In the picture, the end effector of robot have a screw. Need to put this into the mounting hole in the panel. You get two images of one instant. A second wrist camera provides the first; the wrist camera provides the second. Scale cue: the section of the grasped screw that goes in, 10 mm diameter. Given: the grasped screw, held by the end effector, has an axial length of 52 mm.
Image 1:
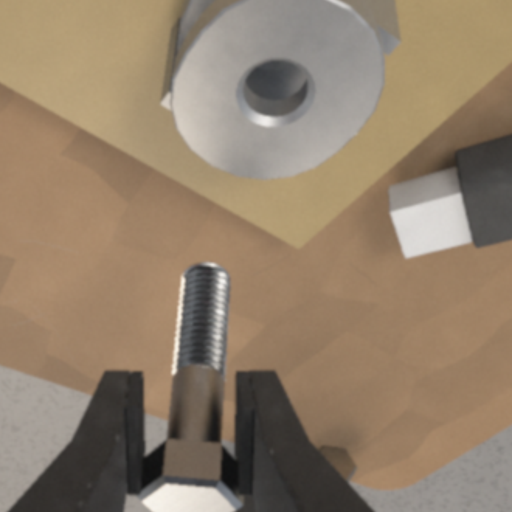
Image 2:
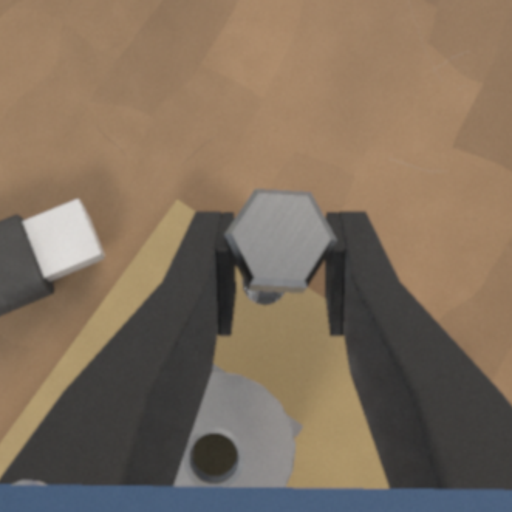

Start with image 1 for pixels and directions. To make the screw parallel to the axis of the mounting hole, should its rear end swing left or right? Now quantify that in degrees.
0 degrees
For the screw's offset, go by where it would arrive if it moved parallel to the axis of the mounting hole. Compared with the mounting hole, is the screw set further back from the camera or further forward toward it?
Further back
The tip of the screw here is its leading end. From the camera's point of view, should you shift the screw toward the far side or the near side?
The near side
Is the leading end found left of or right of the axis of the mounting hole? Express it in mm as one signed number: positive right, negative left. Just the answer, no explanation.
-11
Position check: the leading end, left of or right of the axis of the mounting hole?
Left
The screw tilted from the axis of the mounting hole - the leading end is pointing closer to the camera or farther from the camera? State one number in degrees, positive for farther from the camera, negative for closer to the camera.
0
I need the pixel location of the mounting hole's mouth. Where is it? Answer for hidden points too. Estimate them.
(275, 93)
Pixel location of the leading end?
(206, 277)
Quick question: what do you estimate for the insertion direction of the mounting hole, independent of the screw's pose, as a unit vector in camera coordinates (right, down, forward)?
[0.09, -0.81, 0.58]
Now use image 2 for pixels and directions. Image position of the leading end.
(264, 283)
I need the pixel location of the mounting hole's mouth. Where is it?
(213, 458)
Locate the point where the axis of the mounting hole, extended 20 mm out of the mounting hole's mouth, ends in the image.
(212, 465)
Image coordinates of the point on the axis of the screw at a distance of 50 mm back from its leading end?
(280, 238)
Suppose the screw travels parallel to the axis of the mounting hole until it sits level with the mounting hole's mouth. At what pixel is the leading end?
(262, 288)
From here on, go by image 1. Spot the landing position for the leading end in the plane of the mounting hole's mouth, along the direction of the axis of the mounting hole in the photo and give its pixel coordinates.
(208, 251)
